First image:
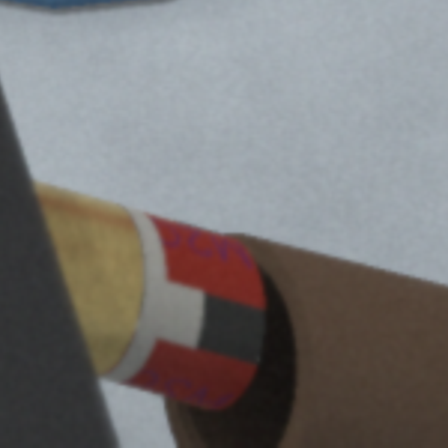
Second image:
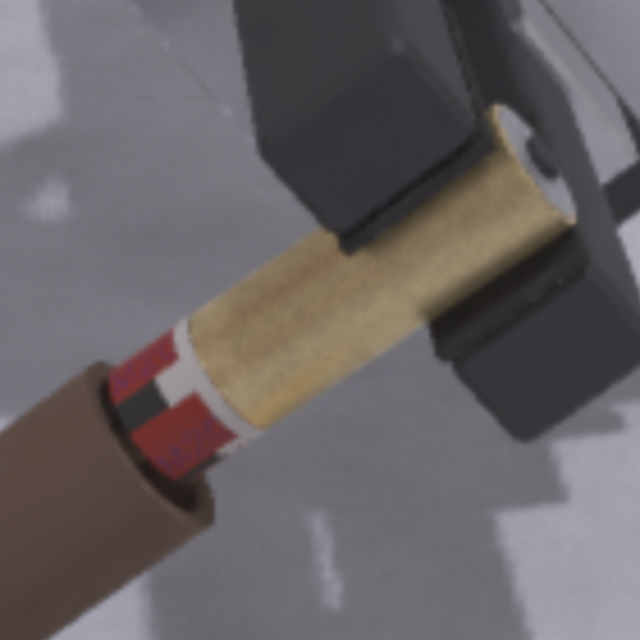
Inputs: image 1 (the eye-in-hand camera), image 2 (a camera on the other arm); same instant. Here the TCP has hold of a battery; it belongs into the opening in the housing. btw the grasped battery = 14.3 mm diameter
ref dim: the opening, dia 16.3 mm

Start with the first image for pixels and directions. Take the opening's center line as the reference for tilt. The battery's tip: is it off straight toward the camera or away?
Toward, by 2°.
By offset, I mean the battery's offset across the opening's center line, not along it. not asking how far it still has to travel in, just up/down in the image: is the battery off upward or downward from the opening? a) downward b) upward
b
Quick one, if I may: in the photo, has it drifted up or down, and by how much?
Up, 3.0 mm
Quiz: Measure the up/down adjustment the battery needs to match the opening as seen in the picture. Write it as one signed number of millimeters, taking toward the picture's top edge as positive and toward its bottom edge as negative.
-3.0 mm
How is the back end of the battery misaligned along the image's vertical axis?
Tilted up
